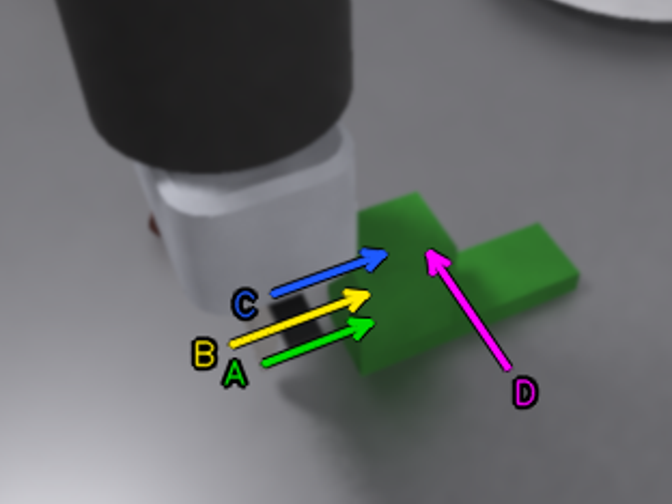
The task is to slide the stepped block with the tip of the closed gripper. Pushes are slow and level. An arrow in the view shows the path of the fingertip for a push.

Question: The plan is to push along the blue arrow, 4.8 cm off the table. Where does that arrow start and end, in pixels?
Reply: From (273, 293) to (382, 254)

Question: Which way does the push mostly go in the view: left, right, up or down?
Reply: right

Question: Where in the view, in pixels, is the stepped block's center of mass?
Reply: (416, 283)

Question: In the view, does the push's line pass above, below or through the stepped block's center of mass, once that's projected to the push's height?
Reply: Through it

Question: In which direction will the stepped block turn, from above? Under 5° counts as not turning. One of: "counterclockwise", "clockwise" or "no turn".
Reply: no turn
